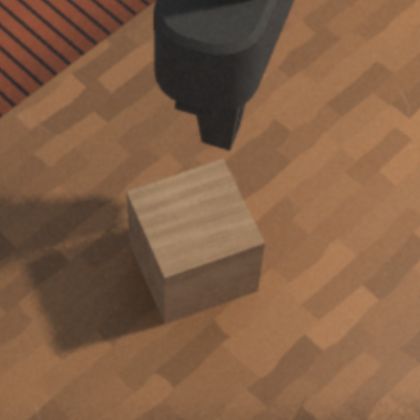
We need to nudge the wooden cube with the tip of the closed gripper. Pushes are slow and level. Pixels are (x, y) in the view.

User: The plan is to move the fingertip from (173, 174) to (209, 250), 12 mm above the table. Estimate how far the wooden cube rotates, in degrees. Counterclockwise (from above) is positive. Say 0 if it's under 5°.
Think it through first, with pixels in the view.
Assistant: In the view, it goes mostly down.
The center of mass is at (193, 242). Projected to the push's height, it's at (193, 257).
The push's line passes right of the center of mass.
Pushing down, right of the center of mass, turns it clockwise.
Answer: -36
